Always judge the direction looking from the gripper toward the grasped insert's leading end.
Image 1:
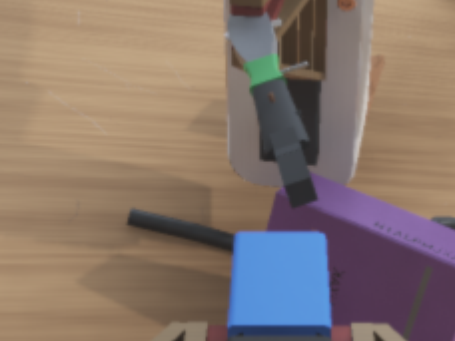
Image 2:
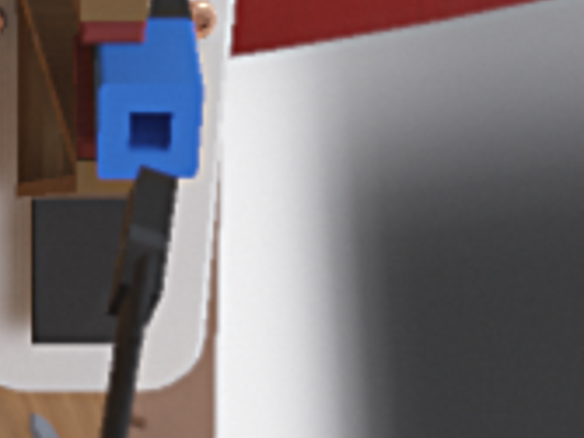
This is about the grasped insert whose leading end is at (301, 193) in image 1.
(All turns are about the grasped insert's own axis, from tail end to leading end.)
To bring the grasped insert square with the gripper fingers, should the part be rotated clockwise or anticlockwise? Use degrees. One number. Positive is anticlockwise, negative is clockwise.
16.4
